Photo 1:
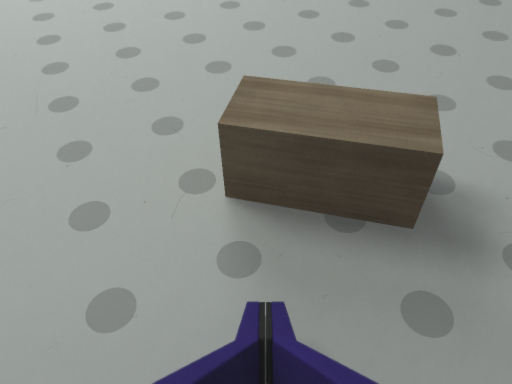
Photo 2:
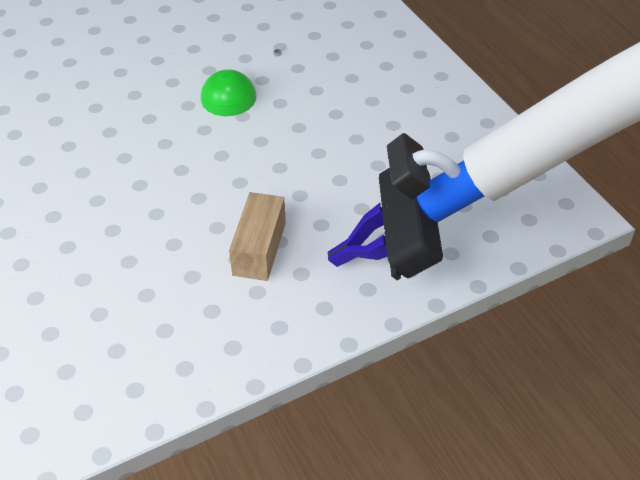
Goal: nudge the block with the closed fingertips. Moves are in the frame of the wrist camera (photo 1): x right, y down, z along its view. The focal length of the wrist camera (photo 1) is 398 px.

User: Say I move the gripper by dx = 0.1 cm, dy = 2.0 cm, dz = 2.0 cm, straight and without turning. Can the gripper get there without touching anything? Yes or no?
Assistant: No

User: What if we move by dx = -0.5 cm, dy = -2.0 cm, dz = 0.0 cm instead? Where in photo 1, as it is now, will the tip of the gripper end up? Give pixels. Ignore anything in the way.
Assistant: (250, 264)

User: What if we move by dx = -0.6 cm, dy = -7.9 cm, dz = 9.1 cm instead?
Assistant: (249, 126)

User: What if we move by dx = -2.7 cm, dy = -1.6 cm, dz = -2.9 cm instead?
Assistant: (161, 297)
